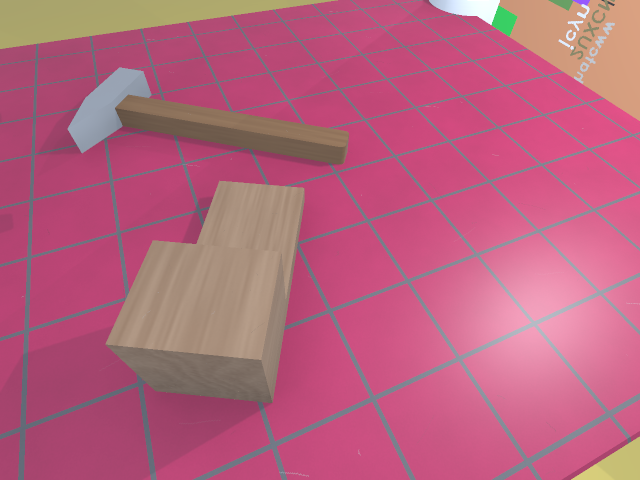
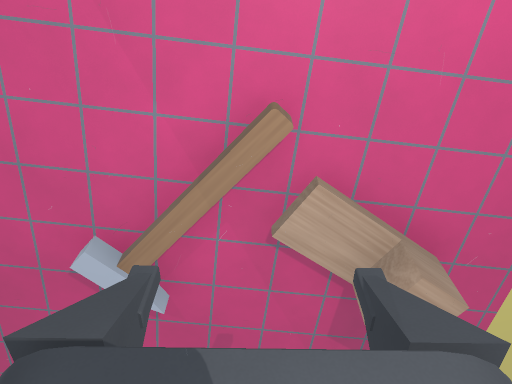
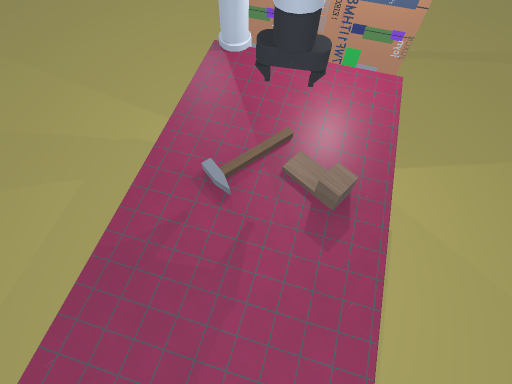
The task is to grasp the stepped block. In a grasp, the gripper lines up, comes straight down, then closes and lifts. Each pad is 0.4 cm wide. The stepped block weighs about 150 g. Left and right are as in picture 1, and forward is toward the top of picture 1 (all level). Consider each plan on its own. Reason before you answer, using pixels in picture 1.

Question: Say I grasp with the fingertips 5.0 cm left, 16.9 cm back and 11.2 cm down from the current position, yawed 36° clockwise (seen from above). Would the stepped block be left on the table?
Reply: Open fingertips: (179, 397) and (228, 249)
Their height above the table: 4.6 cm
Way in: clear.
The fingers overlap it by 1.4 cm from their tips.
Width at the pads: 4.8 cm
Once gripped, the pads press on it head-on.
Weight: about 150 g
Center of mass: (227, 294), 2.1 cm horizontally from the middle of where it's gripped
The pads can hold that.
Answer: No

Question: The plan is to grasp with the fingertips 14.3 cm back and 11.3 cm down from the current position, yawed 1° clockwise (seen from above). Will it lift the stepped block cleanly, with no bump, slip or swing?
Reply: Open fingertips: (288, 217) and (358, 325)
Their height above the table: 4.4 cm
Way in: clear.
Between the pads: nothing. They close 1.5 cm to the side of it.
Answer: No
